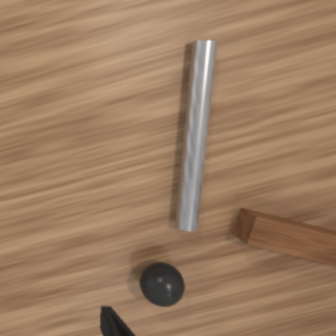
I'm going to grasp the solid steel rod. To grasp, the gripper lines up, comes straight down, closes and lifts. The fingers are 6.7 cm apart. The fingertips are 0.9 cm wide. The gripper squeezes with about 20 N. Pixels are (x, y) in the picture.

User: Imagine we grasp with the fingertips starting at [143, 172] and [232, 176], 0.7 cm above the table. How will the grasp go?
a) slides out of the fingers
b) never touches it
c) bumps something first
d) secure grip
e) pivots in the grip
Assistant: d
